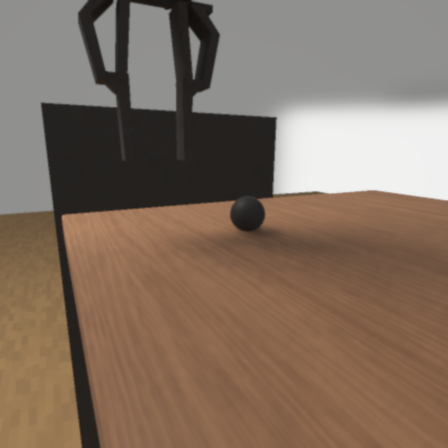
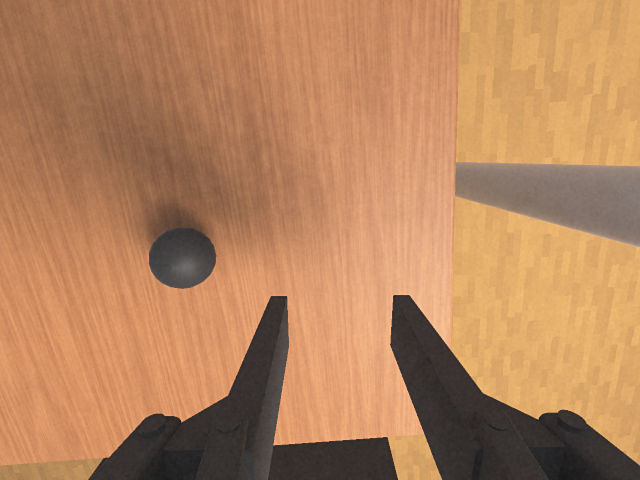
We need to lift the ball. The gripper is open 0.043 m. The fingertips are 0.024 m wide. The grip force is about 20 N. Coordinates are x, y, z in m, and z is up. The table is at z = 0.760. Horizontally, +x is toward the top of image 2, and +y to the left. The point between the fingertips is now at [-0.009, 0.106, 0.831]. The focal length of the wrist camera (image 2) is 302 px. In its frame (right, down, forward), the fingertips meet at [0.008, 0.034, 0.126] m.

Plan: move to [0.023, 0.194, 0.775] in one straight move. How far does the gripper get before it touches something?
About 0.070 m

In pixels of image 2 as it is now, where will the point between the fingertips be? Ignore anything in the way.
[178, 220]
